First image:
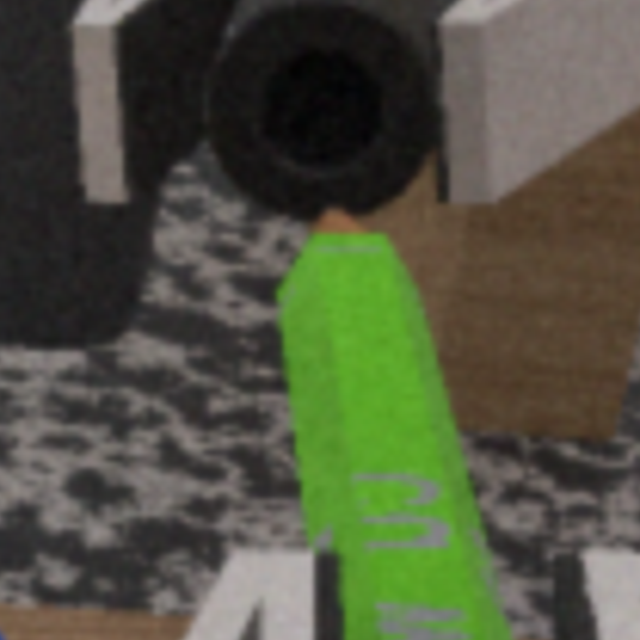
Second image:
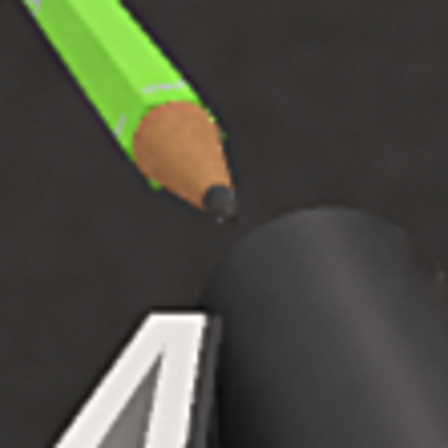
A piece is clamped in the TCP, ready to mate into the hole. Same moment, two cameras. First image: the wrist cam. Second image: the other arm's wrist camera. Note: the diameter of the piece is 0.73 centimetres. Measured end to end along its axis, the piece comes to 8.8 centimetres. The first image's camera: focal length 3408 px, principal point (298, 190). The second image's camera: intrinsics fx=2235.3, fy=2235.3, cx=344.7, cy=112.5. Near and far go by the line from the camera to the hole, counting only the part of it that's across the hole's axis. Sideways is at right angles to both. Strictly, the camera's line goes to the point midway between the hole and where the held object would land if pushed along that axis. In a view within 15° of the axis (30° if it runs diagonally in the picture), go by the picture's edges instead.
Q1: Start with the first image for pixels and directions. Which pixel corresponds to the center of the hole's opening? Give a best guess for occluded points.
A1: (320, 111)

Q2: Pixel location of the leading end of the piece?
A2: (332, 212)

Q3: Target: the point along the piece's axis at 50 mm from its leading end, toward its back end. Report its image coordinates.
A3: (389, 502)

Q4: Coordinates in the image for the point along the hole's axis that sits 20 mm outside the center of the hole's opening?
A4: (297, 194)

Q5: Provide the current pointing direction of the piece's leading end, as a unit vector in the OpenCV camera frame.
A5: [-0.04, -0.24, 0.97]

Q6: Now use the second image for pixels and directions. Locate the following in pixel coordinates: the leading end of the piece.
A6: (233, 219)

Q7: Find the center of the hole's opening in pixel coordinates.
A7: (321, 330)

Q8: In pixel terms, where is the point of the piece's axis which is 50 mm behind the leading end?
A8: (88, 27)

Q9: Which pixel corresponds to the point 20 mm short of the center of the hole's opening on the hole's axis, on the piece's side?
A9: (267, 215)

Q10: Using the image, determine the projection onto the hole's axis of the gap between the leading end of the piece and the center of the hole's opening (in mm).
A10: 21.6 mm

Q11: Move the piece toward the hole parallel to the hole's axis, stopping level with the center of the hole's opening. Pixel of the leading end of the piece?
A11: (286, 344)

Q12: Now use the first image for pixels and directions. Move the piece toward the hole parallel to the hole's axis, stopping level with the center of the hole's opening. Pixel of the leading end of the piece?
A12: (353, 121)

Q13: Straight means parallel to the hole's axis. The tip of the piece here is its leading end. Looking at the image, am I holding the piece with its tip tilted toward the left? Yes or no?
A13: Yes

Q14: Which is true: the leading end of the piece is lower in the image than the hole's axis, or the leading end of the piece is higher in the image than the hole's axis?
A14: Lower

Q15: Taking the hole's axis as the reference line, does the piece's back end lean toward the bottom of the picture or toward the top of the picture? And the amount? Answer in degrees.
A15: Up, 1.0°
